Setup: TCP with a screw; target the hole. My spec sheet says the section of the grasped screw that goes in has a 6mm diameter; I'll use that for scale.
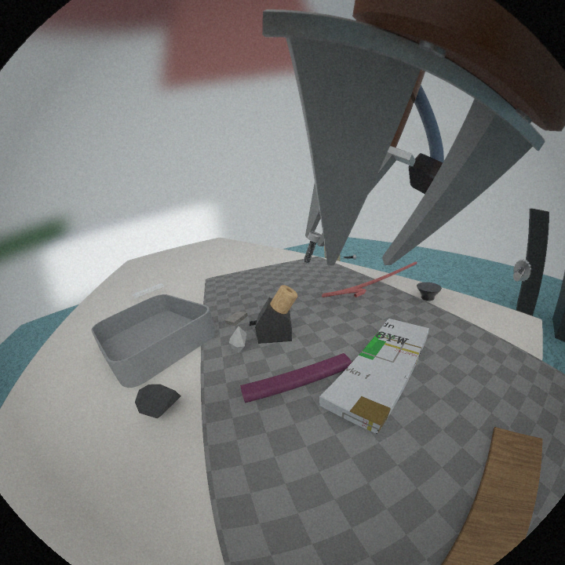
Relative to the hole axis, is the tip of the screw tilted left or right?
right

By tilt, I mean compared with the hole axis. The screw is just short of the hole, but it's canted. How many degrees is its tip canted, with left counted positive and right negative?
-11°

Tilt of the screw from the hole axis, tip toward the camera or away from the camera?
away

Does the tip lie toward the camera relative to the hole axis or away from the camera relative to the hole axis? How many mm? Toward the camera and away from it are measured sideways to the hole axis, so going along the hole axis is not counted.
Can't tell exactly from this view: somewhere between 13 mm toward and 0 mm. A closer look or another angle would help.
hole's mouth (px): (289, 290)
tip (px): (306, 261)
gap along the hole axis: 32 mm
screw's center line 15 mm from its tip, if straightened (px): (315, 247)
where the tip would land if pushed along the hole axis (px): (287, 292)
